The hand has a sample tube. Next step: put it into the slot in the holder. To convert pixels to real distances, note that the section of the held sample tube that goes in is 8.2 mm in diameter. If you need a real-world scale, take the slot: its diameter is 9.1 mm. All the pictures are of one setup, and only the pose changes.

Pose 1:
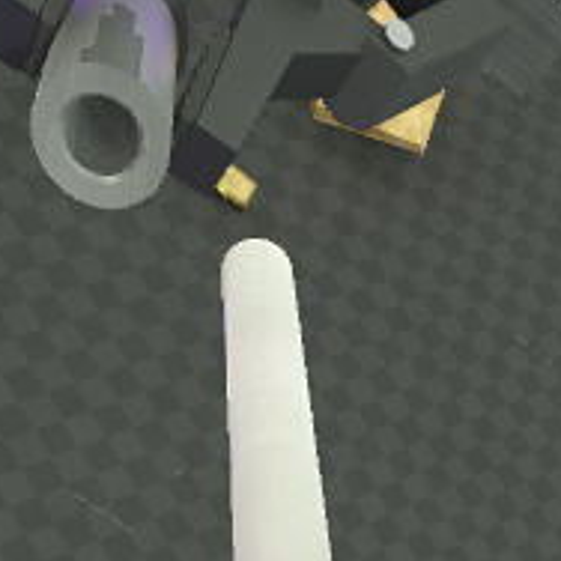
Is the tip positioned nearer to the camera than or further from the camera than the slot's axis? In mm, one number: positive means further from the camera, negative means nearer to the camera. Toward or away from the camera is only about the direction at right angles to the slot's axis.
+4.4

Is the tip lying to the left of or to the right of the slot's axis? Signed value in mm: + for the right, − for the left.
+19.0

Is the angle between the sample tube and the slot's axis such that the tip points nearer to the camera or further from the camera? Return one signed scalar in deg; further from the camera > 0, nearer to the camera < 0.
0

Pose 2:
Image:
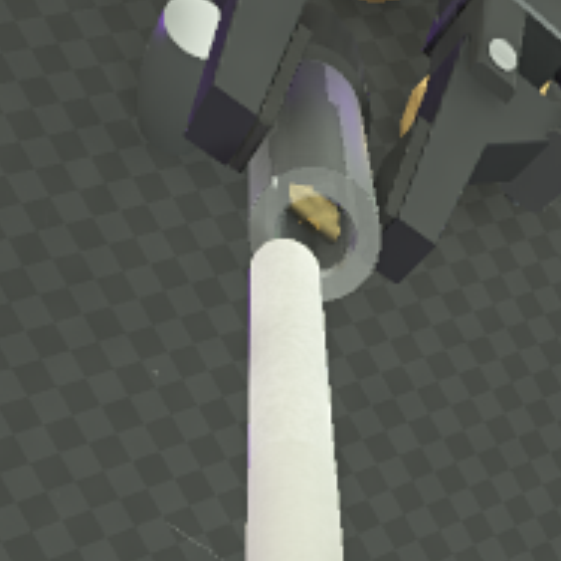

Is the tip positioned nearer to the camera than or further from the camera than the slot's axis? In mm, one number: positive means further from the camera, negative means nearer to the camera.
-0.8

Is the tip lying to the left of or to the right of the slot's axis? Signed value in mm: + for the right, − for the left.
-3.9

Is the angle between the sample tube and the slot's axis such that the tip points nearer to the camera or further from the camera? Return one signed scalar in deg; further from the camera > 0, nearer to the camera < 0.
0

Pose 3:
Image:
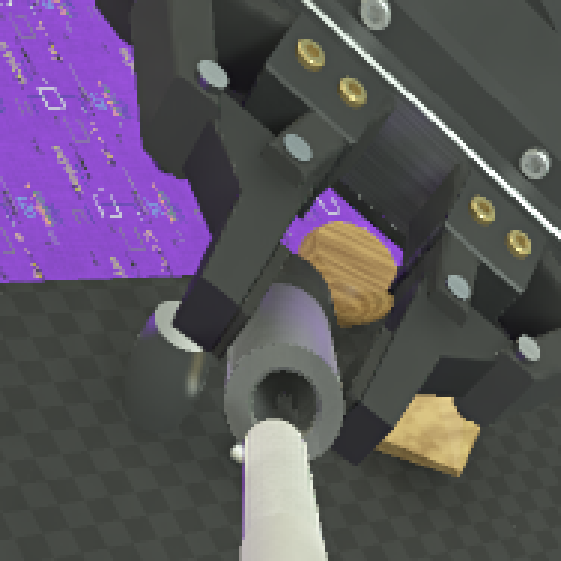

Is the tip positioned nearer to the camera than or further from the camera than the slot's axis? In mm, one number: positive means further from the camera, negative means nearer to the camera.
+1.9

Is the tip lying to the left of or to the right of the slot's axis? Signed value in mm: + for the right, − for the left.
-1.5

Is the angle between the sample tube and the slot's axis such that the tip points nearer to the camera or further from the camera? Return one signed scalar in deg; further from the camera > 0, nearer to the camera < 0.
+4

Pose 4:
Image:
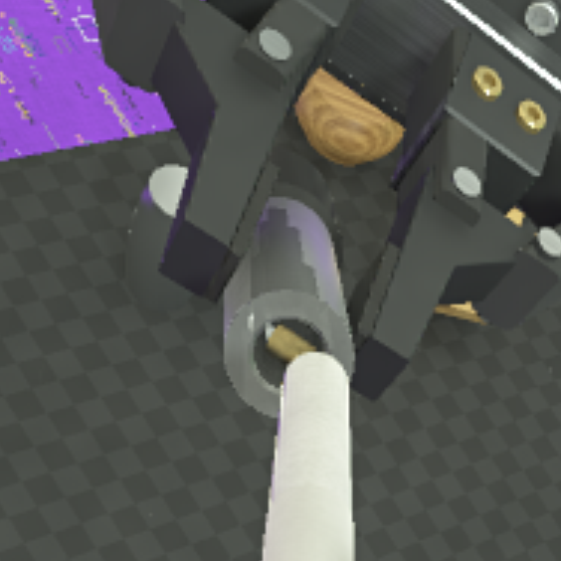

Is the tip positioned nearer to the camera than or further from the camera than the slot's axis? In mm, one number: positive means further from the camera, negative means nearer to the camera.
+2.2

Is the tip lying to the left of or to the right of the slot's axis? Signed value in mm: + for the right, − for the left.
+2.9

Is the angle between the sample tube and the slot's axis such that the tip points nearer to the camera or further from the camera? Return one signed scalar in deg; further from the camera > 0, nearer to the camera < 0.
+5

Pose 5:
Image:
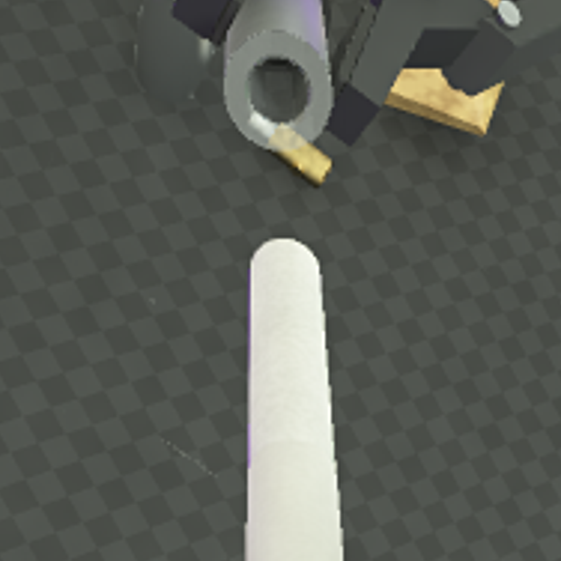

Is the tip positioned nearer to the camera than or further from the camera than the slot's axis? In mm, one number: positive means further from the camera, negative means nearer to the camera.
0.0

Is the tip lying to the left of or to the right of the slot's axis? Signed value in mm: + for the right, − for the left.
0.0

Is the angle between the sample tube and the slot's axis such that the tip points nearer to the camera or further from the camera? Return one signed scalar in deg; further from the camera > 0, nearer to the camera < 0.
0

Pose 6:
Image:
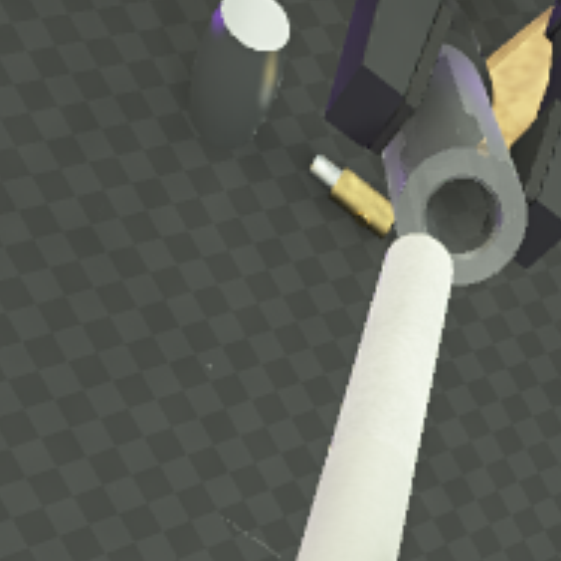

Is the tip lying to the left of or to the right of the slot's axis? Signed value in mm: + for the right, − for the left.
-6.3

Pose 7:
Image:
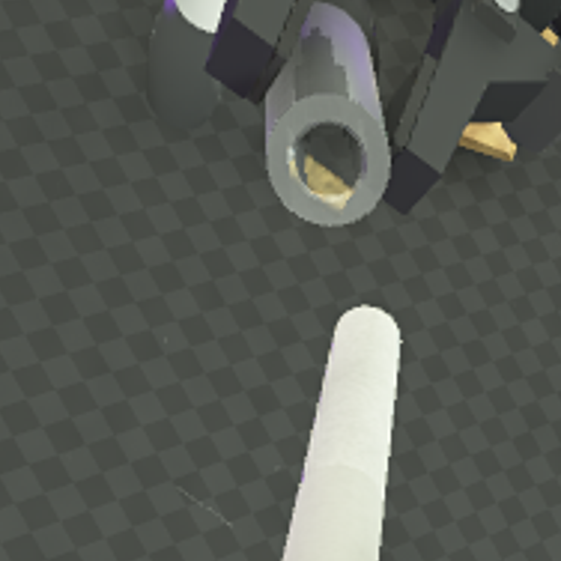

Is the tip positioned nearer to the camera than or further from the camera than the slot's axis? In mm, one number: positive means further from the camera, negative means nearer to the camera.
+10.3

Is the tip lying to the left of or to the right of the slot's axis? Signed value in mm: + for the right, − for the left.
+2.3

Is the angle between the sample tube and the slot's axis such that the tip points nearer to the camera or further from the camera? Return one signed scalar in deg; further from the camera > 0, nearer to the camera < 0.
+7

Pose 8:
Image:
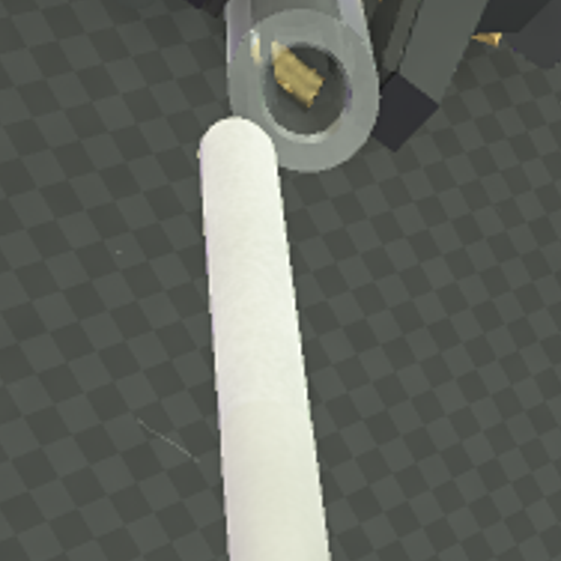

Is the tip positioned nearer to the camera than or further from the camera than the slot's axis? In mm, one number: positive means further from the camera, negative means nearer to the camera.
+3.6

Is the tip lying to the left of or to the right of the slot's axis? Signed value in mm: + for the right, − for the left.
-7.9

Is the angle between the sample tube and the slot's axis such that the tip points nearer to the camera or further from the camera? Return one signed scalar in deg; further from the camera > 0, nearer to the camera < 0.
-6
